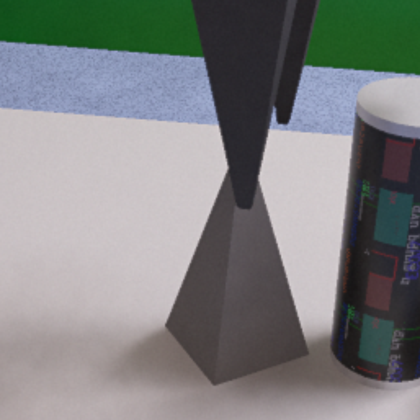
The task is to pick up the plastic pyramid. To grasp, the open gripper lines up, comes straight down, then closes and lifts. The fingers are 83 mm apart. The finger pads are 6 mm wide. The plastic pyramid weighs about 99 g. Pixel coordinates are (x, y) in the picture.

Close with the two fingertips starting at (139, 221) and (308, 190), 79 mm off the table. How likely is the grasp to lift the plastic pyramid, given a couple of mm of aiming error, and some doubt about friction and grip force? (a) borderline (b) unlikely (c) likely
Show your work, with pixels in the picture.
Way in: clear.
The fingers overlap it by 26 mm from their tips.
Width at the pads: 18 mm
Once gripped, the pads press on it about 15° from head-on.
Weight: about 99 g
Center of mass: (237, 292), 0 mm horizontally from the middle of where it's gripped
The pads can hold that.
Answer: c
